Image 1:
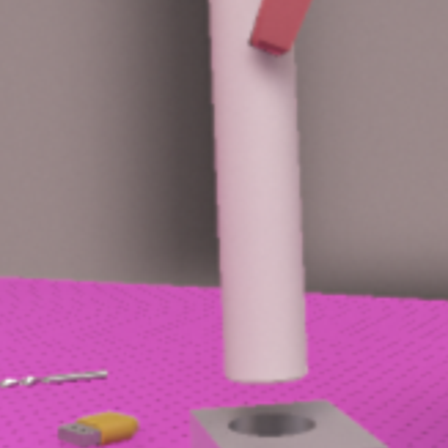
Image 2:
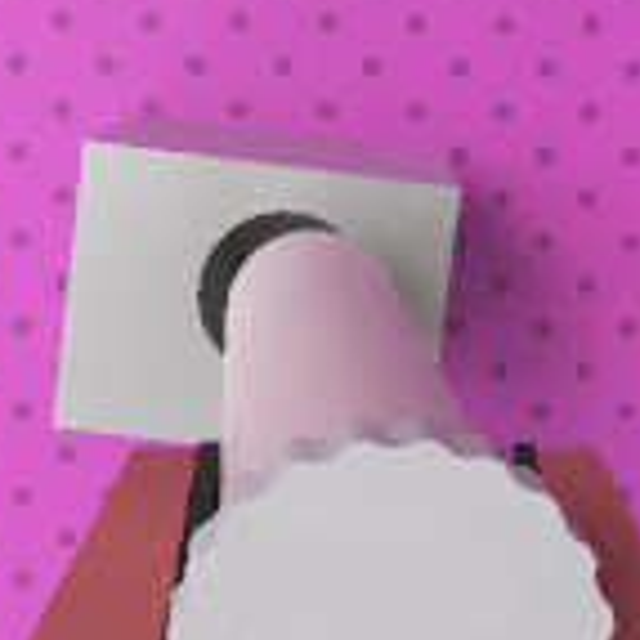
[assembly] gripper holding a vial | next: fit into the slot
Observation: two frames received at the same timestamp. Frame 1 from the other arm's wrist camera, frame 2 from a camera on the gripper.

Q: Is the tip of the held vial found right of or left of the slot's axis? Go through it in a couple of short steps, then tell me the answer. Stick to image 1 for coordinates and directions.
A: Tip at [266, 377], slot at [271, 424]
Gap along the axis ≈ 12.5 mm
Pushed straight in, it lands at [266, 421]
Its miss has a component of 5.1 px left
Scale that way ≈ 3.57 px/mm
Offset = 5.1 / 3.57 = 1.4 mm
Answer: Left
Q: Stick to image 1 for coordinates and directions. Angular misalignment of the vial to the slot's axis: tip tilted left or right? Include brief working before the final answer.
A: Tip at [266, 377]
50 mm back along its center line: [259, 200]
If it were straight, that would be at [264, 201]
The difference has a component of 5.1 px left
At about 3.57 px/mm, that's 5.1 / 3.57 = 1.4 mm
Its back end leans asin(1.4 / 50) = 2° that way, so its tip points right
Answer: Right
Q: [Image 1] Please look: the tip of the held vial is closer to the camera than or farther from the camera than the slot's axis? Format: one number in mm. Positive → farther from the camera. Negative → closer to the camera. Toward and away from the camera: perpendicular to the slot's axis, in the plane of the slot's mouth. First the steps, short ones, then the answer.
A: Tip at [266, 377], slot at [271, 424]
Gap along the axis ≈ 12.5 mm
Pushed straight in, it lands at [266, 421]
Its miss has a component of 3.8 px farther from the camera
Scale that way ≈ 0.93 px/mm
Offset = 3.8 / 0.93 = 4.1 mm
Answer: +4.1
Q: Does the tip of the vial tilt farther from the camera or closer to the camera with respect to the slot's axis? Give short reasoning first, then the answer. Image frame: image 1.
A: If it were straight, the vial would be seen about 77° from end-on
It's seen about 81° from end-on
Its back end leans 81 - 77 = 4° farther from the camera, so its tip points closer to the camera
Answer: Closer
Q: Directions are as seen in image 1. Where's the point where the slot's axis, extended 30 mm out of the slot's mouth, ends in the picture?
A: [270, 318]
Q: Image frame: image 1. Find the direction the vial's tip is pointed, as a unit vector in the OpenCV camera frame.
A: [0.04, 1.00, 0.00]
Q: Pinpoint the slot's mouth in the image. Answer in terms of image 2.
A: [284, 296]
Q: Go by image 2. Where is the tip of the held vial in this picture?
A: [311, 313]
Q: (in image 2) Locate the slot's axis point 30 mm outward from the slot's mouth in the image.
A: [274, 336]
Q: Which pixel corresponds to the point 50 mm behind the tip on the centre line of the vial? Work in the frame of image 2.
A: [330, 393]
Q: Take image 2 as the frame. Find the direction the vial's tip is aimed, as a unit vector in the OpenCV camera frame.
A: [-0.11, -0.10, 0.99]
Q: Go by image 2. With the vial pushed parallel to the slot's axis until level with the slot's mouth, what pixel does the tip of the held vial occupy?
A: [314, 297]
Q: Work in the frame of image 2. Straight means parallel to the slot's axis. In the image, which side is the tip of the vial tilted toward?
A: Left
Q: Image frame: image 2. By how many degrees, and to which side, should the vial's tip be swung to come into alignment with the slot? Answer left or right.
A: 4 degrees, right
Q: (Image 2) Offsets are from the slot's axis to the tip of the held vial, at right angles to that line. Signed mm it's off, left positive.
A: -4.3 mm
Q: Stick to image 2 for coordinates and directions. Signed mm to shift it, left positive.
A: 4.3 mm
